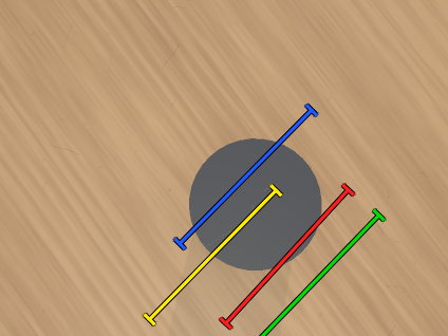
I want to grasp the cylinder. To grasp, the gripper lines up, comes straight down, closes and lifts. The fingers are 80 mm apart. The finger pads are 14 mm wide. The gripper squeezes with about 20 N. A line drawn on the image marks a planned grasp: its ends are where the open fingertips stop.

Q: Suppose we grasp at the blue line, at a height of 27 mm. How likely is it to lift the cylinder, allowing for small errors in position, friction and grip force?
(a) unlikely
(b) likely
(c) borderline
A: b
